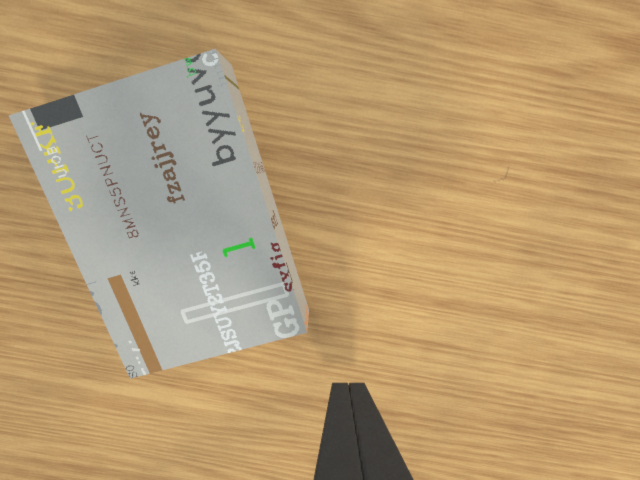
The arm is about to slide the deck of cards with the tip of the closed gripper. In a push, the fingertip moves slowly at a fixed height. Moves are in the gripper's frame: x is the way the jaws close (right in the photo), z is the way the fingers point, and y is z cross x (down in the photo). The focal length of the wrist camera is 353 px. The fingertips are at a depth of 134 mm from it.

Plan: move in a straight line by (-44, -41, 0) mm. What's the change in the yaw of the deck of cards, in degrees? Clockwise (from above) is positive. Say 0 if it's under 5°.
0
